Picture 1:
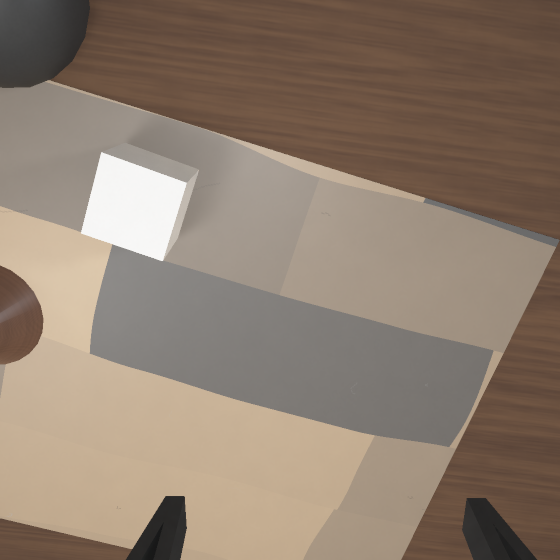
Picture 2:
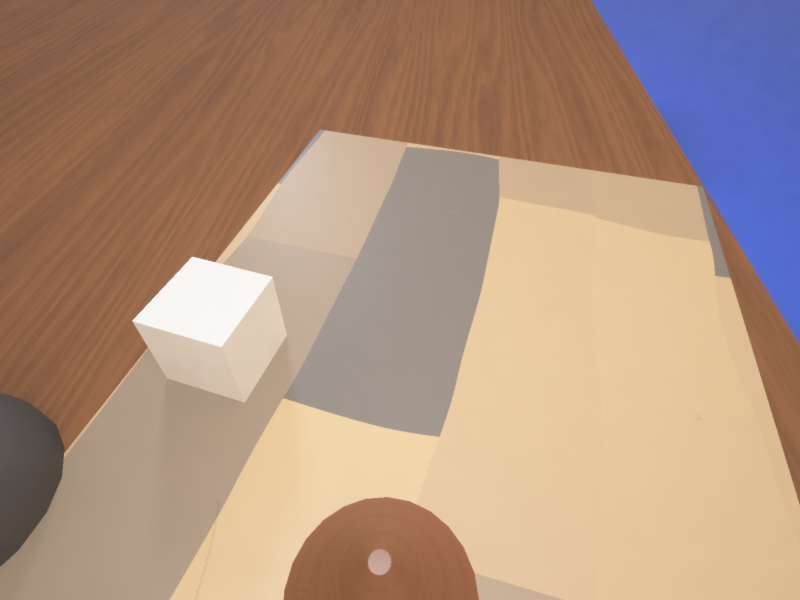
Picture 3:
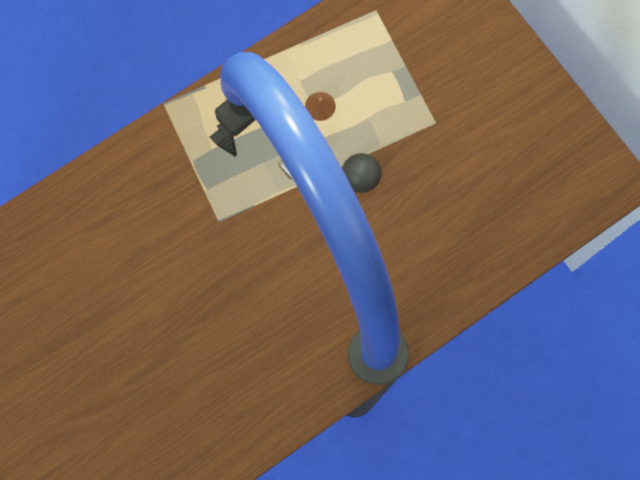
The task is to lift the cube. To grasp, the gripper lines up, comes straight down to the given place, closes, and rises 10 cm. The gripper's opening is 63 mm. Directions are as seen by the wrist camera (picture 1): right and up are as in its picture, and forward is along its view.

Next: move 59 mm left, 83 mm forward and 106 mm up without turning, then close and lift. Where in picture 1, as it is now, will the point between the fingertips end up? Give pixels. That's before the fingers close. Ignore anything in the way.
[150, 139]

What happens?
It slips out as the fingers close.
